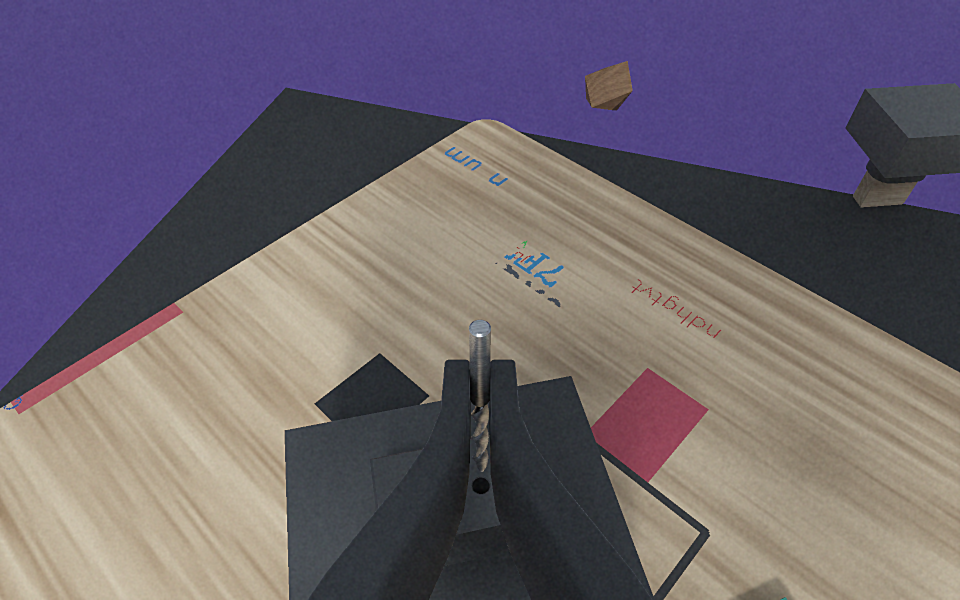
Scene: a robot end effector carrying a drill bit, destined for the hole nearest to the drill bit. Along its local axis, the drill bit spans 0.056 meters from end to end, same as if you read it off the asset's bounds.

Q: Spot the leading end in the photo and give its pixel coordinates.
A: (479, 464)
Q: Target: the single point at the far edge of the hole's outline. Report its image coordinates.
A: (480, 477)
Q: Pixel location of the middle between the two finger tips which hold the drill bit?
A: (479, 387)
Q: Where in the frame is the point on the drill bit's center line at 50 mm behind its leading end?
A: (479, 345)
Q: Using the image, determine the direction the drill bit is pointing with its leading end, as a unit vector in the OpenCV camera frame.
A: [0.00, 0.65, 0.76]
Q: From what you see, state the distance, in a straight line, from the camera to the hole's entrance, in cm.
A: 17.7 cm
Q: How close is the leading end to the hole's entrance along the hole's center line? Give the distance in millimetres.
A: 11.8 mm
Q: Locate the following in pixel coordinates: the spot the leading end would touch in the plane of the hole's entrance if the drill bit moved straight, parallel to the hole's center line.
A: (480, 485)
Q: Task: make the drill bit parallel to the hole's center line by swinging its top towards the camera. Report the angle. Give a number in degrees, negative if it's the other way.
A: 0
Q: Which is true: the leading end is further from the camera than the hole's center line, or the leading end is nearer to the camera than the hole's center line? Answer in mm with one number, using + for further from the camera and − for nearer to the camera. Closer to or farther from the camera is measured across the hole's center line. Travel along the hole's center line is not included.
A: 0.0
